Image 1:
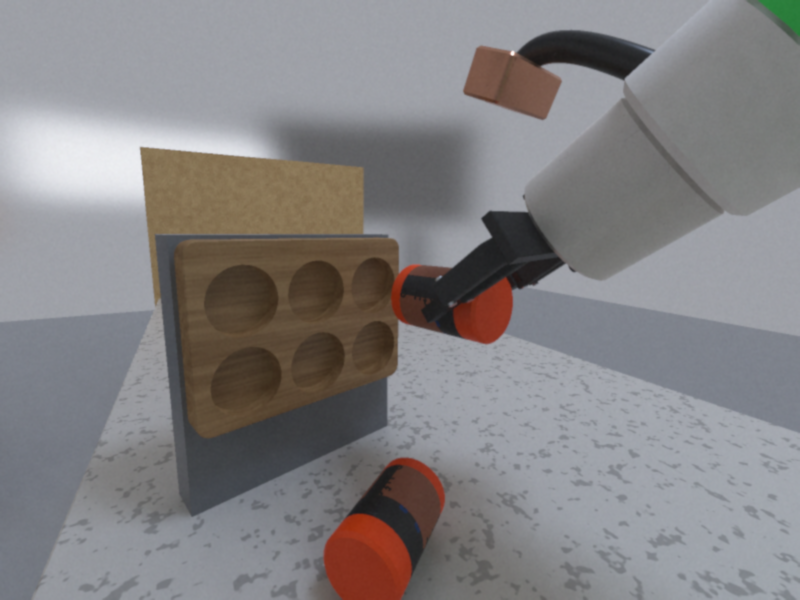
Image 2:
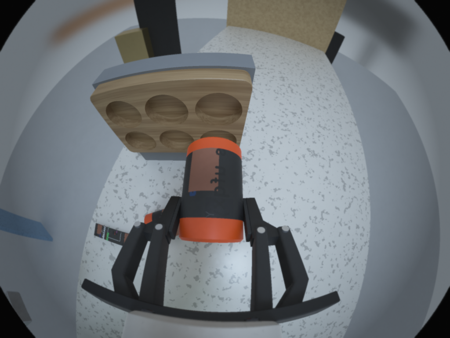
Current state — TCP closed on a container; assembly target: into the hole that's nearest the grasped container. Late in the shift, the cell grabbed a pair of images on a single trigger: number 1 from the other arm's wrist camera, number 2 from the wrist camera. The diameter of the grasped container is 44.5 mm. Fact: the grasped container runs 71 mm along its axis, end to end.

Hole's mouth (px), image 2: [218, 111]
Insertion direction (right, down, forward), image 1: [-0.69, -0.12, 0.71]
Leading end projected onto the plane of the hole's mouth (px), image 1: [372, 287]
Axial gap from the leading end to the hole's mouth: 4.56 cm
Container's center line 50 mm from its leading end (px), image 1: [466, 303]
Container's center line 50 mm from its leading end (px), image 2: [211, 212]
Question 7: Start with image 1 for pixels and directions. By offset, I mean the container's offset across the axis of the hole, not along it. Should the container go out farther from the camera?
Yes
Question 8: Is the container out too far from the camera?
No
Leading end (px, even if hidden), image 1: [411, 294]
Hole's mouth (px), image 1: [374, 285]
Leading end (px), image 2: [214, 151]
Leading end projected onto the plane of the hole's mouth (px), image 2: [216, 111]
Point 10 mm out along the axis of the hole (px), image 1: [382, 286]
